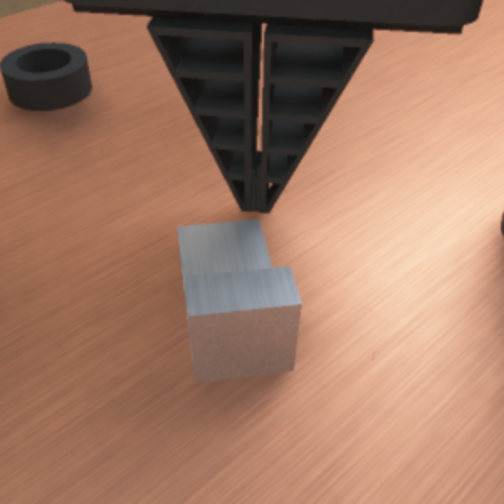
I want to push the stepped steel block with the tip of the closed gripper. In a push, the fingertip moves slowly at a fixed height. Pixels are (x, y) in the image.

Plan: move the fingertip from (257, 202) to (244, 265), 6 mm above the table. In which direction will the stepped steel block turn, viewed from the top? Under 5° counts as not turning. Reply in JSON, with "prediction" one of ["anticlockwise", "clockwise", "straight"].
{"prediction": "straight"}
